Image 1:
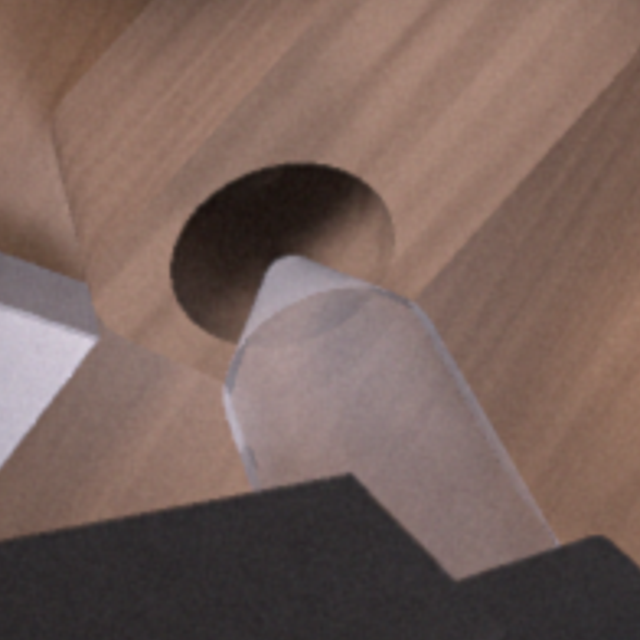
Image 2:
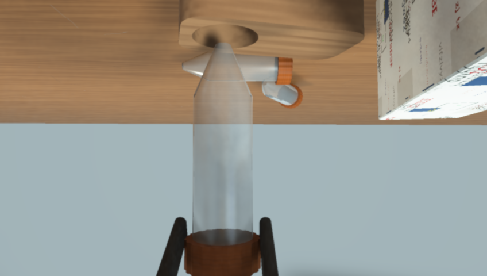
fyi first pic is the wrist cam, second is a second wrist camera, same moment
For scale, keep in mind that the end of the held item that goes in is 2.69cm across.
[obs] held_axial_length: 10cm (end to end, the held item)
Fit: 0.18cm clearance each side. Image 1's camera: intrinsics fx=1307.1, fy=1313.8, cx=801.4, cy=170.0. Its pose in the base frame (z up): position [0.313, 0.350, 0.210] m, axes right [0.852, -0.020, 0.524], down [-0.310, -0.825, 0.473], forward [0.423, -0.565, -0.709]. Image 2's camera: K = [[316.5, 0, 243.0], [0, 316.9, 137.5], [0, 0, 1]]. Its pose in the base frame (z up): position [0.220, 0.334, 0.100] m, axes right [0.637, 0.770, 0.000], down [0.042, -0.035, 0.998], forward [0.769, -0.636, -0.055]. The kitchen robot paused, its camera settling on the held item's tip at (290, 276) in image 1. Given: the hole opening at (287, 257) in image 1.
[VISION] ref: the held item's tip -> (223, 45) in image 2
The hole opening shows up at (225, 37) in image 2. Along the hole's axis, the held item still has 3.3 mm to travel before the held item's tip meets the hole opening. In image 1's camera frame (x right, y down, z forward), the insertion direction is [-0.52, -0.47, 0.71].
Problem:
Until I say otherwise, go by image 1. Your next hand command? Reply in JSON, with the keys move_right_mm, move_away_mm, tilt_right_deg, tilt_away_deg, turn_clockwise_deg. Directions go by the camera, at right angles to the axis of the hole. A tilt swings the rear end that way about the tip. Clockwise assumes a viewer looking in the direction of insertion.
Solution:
{"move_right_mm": 0.7, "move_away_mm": -0.9, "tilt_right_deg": 0, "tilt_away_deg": 0, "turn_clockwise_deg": 0}
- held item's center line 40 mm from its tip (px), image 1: (371, 454)
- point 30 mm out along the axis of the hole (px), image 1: (345, 381)
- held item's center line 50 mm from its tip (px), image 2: (222, 153)
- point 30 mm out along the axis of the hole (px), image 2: (225, 102)
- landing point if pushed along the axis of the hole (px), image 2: (223, 38)
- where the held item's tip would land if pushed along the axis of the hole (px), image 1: (285, 264)
